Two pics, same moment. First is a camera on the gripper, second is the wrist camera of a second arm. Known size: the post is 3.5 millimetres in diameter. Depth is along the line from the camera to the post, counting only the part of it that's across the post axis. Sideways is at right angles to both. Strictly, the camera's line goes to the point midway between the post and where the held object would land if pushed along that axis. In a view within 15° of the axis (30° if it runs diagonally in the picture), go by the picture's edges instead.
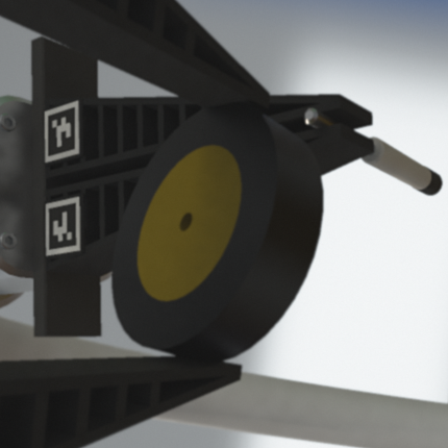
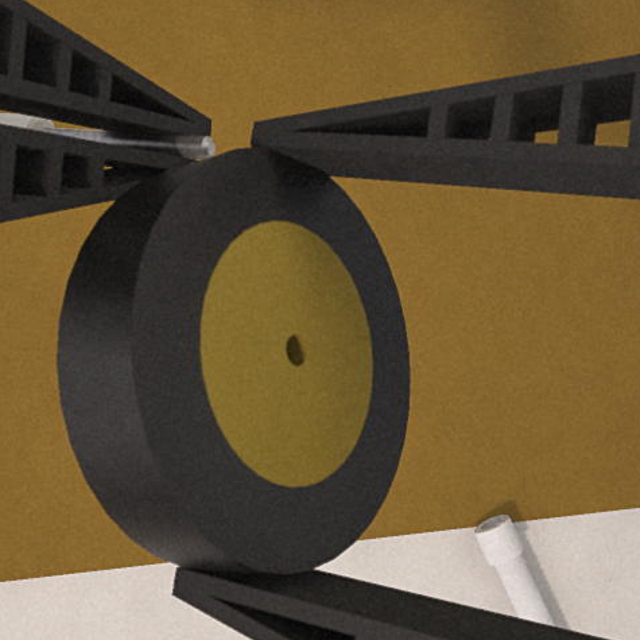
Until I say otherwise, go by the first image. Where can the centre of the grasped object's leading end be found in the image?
[236, 244]
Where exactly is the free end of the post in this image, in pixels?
[309, 115]
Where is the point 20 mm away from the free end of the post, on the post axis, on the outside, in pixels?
[255, 84]
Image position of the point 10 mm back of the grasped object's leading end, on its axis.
[197, 226]
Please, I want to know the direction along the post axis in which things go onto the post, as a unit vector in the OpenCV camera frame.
[0.44, 0.02, 0.90]
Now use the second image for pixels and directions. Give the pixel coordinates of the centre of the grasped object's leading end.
[221, 360]
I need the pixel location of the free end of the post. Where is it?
[211, 148]
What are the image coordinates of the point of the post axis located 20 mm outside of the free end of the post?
[335, 155]
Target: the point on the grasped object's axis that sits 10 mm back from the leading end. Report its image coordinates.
[279, 352]
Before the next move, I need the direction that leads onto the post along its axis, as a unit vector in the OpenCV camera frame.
[-0.93, -0.09, 0.36]
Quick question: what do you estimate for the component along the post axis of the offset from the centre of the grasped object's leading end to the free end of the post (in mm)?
12
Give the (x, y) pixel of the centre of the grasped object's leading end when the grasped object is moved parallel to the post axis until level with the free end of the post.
[146, 348]
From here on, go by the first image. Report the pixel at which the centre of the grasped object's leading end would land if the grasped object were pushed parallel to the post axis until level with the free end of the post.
[268, 250]
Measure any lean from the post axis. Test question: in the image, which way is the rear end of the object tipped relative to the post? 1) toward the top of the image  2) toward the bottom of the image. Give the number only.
1
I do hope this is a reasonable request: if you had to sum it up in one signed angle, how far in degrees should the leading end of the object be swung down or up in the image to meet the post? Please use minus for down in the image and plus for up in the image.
+7.7°
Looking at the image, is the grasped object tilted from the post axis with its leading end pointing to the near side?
yes
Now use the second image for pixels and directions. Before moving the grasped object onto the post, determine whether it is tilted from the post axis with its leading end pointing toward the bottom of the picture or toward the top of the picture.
down
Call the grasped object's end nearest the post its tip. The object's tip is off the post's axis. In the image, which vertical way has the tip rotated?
Down
